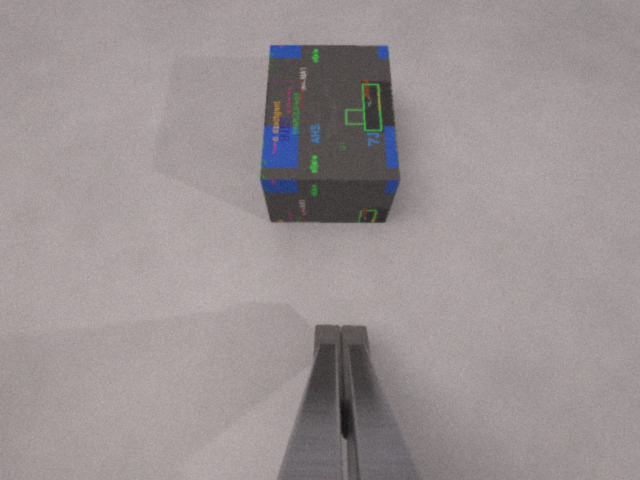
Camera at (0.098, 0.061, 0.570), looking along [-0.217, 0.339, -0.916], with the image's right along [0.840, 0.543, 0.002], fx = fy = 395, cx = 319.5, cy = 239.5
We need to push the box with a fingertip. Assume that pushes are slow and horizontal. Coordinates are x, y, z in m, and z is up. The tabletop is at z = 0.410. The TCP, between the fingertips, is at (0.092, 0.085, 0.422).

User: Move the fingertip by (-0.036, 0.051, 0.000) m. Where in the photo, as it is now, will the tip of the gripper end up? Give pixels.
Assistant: (331, 194)

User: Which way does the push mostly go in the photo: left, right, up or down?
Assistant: up

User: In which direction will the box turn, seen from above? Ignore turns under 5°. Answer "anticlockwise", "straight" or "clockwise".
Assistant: straight
